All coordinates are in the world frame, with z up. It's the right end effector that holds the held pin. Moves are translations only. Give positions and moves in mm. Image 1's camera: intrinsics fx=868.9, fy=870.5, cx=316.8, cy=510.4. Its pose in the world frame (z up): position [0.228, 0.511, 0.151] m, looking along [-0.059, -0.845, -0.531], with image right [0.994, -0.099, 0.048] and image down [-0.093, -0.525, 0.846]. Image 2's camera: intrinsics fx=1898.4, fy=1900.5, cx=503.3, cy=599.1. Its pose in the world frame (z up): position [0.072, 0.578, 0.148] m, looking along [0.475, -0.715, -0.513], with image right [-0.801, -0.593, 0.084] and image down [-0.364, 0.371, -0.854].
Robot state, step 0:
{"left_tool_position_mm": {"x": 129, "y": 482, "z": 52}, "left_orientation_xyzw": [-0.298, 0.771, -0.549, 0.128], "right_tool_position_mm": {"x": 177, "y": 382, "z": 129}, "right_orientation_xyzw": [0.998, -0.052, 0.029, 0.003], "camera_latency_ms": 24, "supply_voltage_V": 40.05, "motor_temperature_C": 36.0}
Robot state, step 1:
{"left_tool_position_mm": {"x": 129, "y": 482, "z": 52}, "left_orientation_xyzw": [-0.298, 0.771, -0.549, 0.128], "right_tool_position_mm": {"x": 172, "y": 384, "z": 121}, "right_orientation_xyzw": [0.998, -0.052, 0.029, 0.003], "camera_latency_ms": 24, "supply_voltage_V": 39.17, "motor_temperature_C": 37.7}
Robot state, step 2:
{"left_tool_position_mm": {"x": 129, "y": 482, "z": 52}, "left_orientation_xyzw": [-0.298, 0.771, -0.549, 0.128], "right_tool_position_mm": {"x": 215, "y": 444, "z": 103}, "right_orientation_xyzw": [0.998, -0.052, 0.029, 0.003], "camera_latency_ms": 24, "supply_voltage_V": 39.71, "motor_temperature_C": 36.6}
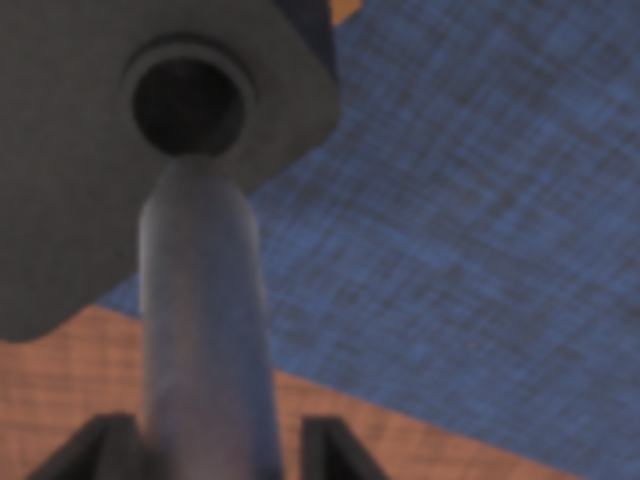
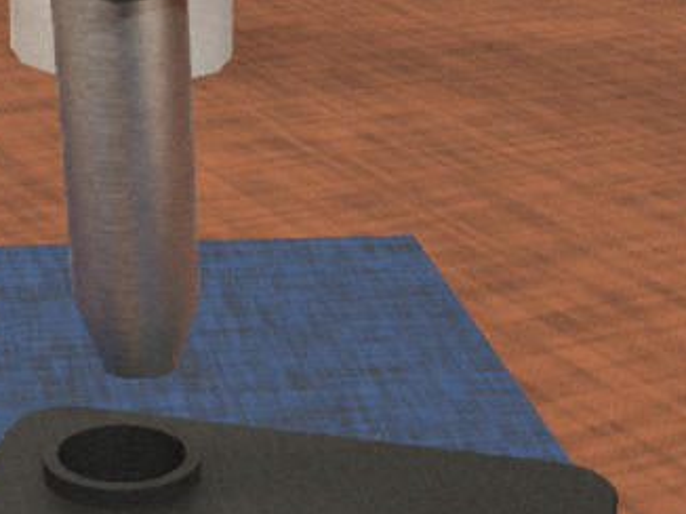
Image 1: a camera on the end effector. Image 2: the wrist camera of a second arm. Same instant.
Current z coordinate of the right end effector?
103

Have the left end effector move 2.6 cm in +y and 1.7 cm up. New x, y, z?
{"x": 129, "y": 508, "z": 69}

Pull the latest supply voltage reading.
39.71 V
